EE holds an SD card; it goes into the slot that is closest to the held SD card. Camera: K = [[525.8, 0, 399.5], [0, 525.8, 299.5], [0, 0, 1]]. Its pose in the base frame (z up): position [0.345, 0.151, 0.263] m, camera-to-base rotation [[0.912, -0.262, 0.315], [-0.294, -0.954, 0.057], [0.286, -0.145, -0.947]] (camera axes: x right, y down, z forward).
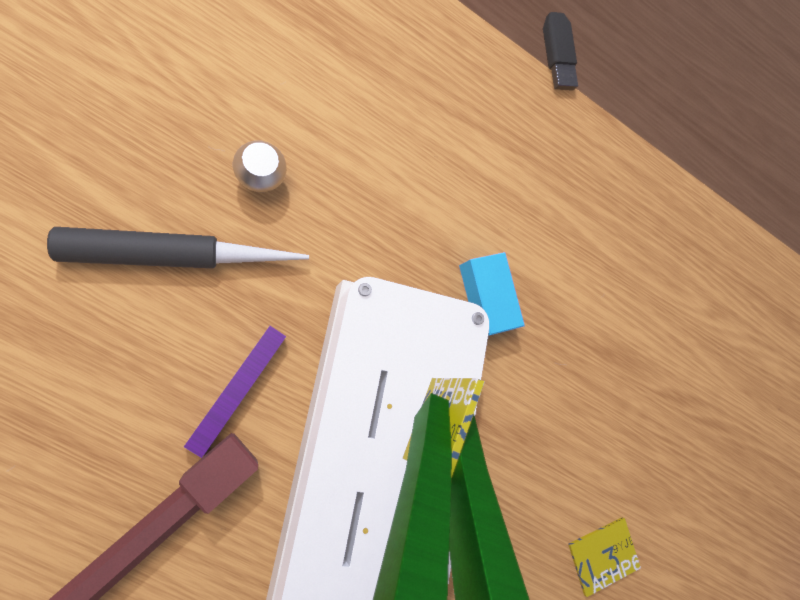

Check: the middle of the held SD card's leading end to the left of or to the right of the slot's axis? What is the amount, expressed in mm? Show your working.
Leading end at x=420, y=418, slot at x=378, y=404
Gap along the axis ≈ 42.5 mm
Pushed straight in, it lands at x=382, y=410
Its miss has a component of 4.2 px right
Scale that way ≈ 2.68 px/mm
Offset = 4.2 / 2.68 = 1.6 mm
Answer: Right, 1.6 mm
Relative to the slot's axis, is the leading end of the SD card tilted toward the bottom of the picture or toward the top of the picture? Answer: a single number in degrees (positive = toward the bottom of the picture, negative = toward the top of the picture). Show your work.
Leading end at x=420, y=418
30 mm back along its center line: x=460, y=428
If it were straight, that would be at x=462, y=427
The difference has a component of 1.1 px toward the bottom of the picture
At about 4.44 px/mm, that's 1.1 / 4.44 = 0.2 mm
Its back end leans asin(0.2 / 30) = 0° that way
Answer: 0
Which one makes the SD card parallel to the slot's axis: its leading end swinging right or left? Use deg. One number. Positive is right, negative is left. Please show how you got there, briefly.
Leading end at x=420, y=418
30 mm back along its center line: x=460, y=428
If it were straight, that would be at x=462, y=427
The difference has a component of 1.5 px left
At about 4.01 px/mm, that's 1.5 / 4.01 = 0.4 mm
Its back end leans asin(0.4 / 30) = 1° that way, so its leading end points right
Answer: -1
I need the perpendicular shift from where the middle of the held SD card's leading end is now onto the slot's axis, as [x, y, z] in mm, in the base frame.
[-0.8, 2.7, 0.0]
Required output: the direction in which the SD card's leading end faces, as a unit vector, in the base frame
[0.01, 0.00, -1.00]
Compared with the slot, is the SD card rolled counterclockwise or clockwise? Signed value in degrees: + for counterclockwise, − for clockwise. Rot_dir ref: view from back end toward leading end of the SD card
-11
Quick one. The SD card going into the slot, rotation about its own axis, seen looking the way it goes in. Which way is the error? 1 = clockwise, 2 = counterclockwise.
1
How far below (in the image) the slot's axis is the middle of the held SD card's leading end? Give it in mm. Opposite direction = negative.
2.3
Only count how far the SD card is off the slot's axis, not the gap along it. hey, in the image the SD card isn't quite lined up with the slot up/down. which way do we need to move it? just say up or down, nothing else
up
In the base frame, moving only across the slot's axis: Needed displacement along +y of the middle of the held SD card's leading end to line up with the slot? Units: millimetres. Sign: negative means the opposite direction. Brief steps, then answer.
Move right ≈ -1.6 mm, along [0.95, -0.31, 0.00]
Move toward the bottom of the picture ≈ -2.3 mm, along [-0.31, -0.95, 0.00]
y: -1.6 × -0.31 + -2.3 × -0.95 = 2.7 mm
Answer: 2.7
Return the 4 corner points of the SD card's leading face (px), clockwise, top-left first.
x=431, y=377, x=438, y=380, x=408, y=460, x=401, y=458
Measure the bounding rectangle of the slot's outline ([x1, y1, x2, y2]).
[368, 370, 388, 438]
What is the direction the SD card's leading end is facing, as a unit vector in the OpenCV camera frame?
[-0.27, 0.14, 0.95]
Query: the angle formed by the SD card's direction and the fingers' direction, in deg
42 degrees
